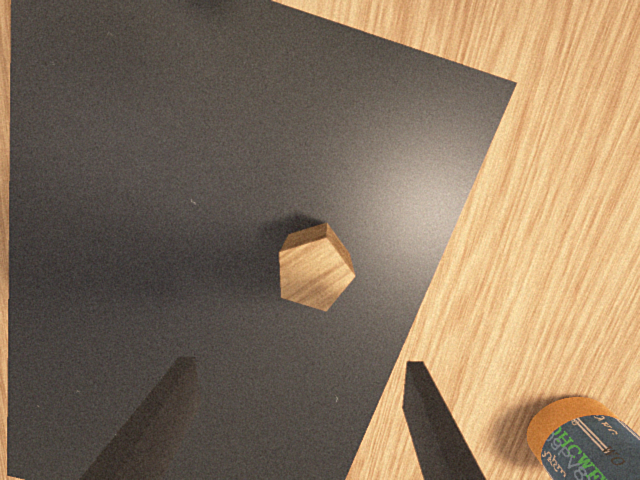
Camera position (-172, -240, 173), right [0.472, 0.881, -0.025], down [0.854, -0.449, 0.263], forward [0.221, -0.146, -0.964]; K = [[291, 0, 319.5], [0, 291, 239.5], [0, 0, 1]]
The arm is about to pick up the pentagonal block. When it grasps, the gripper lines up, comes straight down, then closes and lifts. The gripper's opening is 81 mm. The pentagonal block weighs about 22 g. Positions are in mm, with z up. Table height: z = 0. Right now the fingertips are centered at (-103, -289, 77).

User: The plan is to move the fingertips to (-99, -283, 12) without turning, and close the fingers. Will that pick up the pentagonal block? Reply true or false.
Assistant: false

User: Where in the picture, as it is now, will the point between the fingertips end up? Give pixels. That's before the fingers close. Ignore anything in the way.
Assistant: (321, 305)

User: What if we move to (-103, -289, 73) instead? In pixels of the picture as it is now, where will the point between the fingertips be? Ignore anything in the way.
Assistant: (301, 375)

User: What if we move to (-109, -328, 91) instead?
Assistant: (195, 439)
